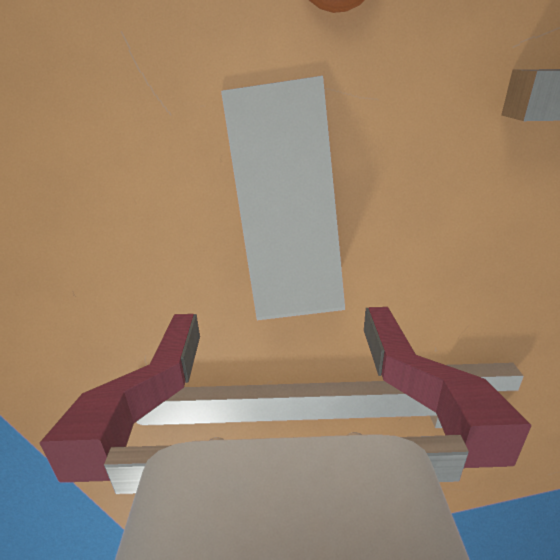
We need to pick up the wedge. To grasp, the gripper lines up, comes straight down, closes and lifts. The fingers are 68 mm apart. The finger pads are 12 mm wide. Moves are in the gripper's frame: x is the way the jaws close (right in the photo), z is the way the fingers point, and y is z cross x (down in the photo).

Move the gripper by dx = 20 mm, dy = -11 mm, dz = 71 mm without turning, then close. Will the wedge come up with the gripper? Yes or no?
No
